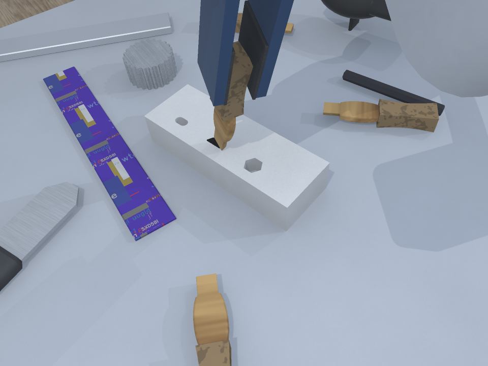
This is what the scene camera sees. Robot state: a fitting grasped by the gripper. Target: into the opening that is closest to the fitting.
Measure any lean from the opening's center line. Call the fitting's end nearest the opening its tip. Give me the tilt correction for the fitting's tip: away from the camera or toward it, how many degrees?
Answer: Toward the camera, 13.6°

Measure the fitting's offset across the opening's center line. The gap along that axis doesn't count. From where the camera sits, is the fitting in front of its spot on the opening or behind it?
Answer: in front

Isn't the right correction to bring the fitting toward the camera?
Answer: No

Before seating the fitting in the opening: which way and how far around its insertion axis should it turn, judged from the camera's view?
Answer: counterclockwise 21.0°

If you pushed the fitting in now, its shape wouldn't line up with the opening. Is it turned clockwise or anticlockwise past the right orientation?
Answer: It's turned clockwise past it.

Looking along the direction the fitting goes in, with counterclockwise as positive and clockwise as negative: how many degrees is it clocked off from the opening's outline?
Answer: -21.0°

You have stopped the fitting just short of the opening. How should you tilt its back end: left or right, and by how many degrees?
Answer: Left, 9.2°

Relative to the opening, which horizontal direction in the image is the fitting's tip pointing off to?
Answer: Left

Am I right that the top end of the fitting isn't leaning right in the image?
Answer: No

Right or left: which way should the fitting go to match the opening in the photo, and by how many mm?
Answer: Left, 2.3 mm
